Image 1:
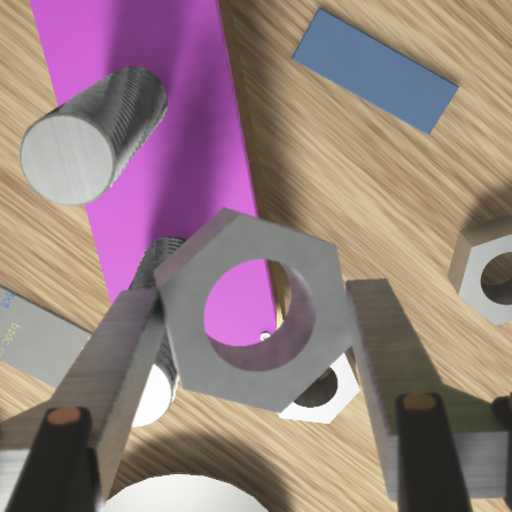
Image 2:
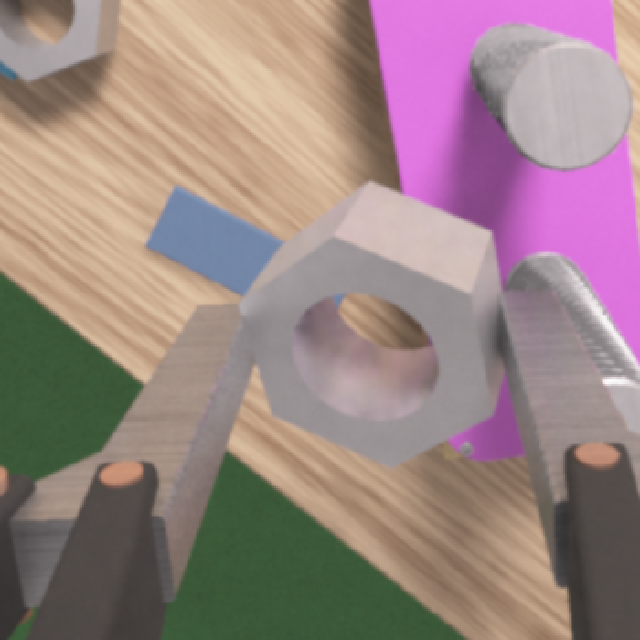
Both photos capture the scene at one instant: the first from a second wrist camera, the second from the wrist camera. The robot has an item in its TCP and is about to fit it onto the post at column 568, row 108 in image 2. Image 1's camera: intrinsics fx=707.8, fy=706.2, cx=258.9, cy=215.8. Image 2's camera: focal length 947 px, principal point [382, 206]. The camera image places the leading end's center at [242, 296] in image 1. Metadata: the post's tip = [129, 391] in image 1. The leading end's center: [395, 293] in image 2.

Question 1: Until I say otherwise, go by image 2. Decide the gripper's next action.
Swing the item's rear end 14° right and 13° up in the image, pivoting on its leading end. Shift the item 30.6 mm right and 32.0 mm up in the image. Then guide it straight on.
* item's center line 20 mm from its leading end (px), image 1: [260, 315]
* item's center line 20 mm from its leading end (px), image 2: [364, 357]
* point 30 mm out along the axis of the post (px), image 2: [602, 134]
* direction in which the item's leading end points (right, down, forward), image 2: [0.26, -0.43, 0.86]
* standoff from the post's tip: 8.2 mm
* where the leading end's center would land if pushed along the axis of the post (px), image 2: [395, 279]
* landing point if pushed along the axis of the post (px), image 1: [243, 282]
